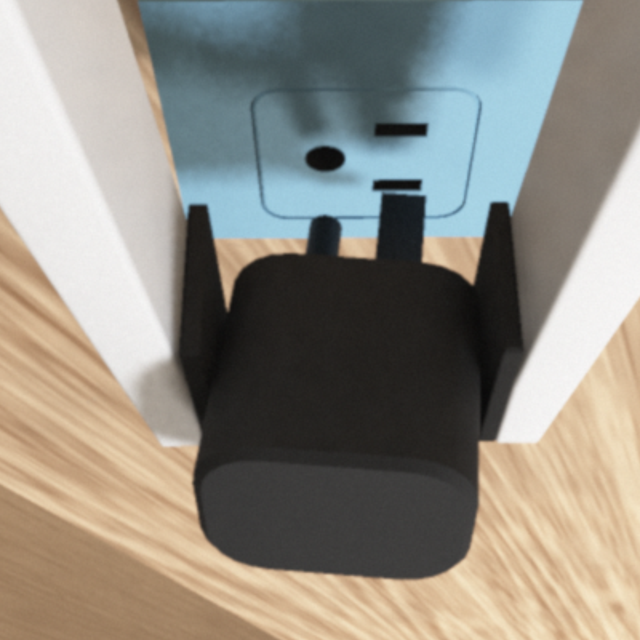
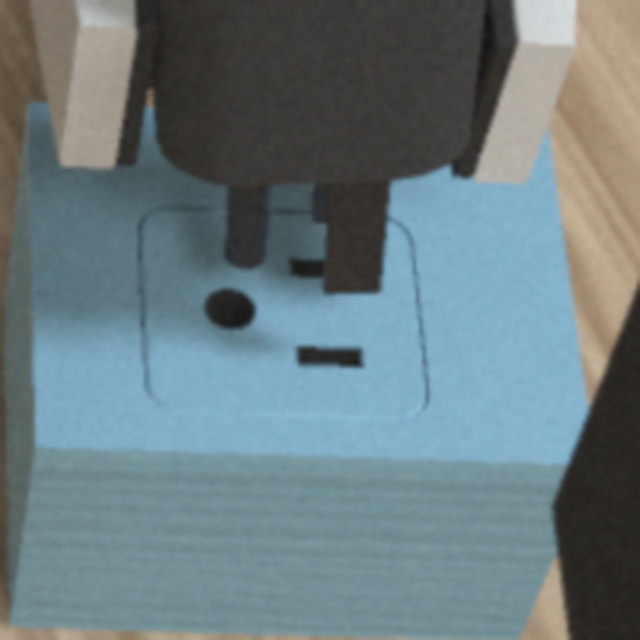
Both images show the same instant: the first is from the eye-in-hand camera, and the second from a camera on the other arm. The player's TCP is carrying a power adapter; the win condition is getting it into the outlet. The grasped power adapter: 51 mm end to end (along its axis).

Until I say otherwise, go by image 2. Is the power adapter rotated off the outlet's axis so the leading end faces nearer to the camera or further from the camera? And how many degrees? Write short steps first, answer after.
If it were straight, the power adapter would be seen about 41° from end-on
It's seen about 52° from end-on
Its rear end leans 52 - 41 = 11° further from the camera, so its leading end points nearer to the camera
=> 11° nearer

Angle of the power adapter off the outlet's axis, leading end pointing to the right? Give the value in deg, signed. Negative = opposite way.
9

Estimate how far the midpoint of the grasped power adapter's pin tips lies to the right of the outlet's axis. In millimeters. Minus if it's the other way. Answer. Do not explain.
0.4

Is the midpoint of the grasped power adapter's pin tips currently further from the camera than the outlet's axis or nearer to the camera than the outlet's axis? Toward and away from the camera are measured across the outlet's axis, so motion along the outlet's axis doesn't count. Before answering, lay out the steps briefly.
Image 2: leading end at [299, 257], outlet at [281, 310]
Image 1: leading end at [366, 227], outlet at [364, 158]
Let g be the gap along the axis, d the offset away from image 2's camera, and s the offset to the right in image 2
s ≈ 0.4 mm
In image 2 it looks 6.1 mm out along the axis: 0.64 g + 0.77 d = 6.1
In image 1 it looks 9.8 mm out along the axis: 0.78 g - 0.6 d + 0.18 s = 9.8
Solving: g = 11.3 mm, d = -1.5 mm
=> Nearer
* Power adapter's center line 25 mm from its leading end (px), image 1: [352, 356]
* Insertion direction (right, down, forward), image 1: [-0.02, -0.90, 0.44]
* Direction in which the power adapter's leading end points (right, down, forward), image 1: [0.08, -0.78, 0.62]
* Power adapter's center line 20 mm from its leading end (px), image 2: [308, 105]
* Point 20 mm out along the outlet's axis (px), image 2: [311, 193]
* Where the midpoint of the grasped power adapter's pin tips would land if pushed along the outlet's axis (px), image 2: [282, 321]
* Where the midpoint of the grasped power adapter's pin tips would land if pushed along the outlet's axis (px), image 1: [364, 165]

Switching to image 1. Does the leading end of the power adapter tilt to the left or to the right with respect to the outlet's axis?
Right
